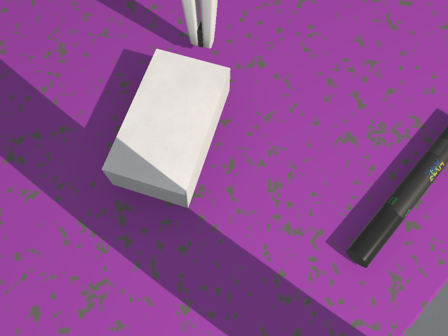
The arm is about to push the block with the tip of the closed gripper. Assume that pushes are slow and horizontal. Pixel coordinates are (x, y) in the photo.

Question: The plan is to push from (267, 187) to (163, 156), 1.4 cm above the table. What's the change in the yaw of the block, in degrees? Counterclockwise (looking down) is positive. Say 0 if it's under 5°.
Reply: -29

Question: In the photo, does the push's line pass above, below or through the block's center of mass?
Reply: Below it

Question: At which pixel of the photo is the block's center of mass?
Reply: (171, 126)

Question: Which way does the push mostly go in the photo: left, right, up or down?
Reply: left
